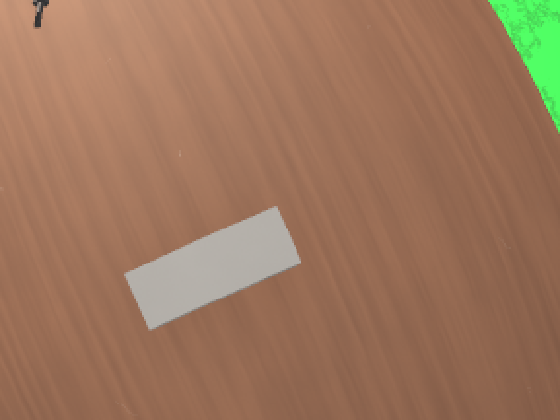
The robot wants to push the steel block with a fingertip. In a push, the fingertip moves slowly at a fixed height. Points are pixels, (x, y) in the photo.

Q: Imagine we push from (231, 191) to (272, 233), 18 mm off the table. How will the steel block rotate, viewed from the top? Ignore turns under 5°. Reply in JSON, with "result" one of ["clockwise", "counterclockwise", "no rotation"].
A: {"result": "clockwise"}
